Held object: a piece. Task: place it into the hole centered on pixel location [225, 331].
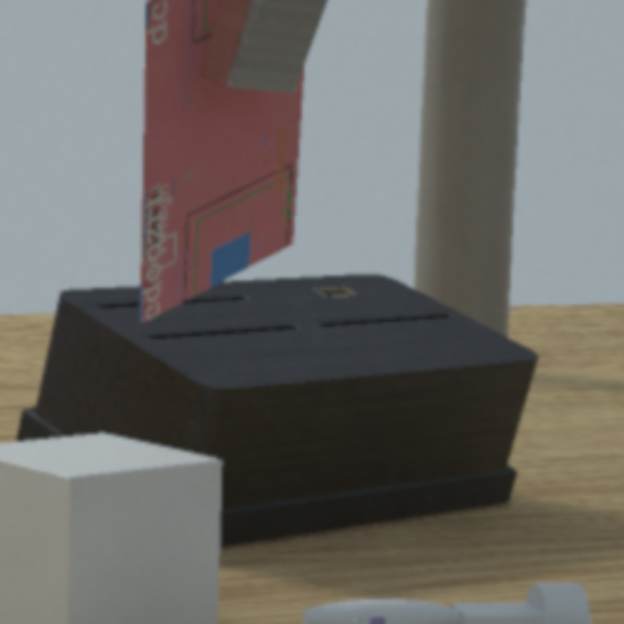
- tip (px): [218, 282]
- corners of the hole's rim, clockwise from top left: [146, 334], [294, 324], [300, 327], [152, 338]
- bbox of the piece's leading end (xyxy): [143, 245, 289, 321]
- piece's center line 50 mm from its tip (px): [226, 105]
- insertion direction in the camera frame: [-0.19, 0.93, 0.32]
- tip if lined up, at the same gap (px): [250, 228]
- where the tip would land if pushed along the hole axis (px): [192, 394]
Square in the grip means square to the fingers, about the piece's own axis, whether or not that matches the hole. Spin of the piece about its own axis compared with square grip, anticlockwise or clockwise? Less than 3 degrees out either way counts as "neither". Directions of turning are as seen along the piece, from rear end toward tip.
neither
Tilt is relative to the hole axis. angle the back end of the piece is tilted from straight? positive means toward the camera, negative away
+16°
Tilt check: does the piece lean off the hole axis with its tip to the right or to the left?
right
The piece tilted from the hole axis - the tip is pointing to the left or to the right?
right
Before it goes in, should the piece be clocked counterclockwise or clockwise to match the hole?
clockwise
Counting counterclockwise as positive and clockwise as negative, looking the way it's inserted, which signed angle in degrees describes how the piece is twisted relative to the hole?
7°
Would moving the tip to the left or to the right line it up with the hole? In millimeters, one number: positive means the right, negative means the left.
4.7
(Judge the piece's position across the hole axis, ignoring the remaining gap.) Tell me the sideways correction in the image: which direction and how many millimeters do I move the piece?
Right, 4.7 mm
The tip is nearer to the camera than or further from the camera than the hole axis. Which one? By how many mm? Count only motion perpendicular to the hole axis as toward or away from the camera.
nearer, 56.4 mm
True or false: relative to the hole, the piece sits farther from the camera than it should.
False
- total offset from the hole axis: 56.6 mm
